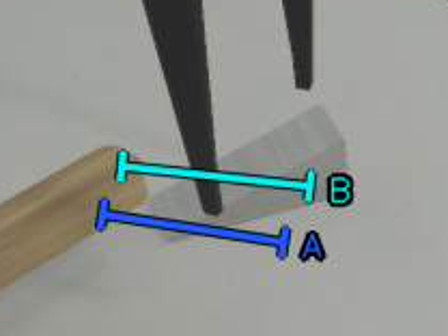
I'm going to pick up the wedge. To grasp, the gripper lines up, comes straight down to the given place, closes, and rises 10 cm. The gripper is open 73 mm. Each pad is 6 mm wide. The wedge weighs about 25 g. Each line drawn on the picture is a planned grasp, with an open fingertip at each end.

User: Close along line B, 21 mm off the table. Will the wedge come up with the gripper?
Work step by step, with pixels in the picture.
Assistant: Open fingertips: [121, 166] and [309, 186]
Way in: clear.
Between the pads: nothing. They close 7 mm short of it.
Answer: No
